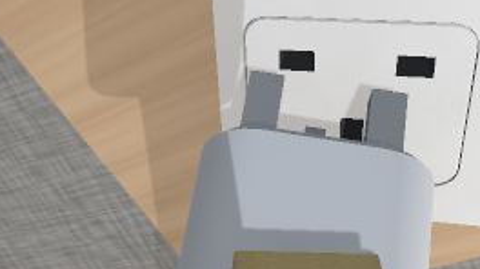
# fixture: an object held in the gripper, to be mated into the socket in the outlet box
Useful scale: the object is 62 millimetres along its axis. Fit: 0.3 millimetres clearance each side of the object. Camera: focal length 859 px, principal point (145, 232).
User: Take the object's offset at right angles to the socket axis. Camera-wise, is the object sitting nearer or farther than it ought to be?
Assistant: nearer

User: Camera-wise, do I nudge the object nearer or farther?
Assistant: farther

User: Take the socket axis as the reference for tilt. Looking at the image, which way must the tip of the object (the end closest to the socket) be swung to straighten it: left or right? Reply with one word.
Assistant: right

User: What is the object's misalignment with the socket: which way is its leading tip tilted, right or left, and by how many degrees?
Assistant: Left, 4 degrees

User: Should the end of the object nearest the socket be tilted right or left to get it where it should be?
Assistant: right

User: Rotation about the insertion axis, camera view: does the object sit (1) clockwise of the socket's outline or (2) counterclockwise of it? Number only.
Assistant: 1

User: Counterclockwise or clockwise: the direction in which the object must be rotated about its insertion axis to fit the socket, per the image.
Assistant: counterclockwise

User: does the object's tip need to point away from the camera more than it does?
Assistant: yes

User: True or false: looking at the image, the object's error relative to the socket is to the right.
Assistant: False

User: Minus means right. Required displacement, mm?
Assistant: -5.9 mm

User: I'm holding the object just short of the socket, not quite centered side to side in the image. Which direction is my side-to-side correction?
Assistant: Rightward.
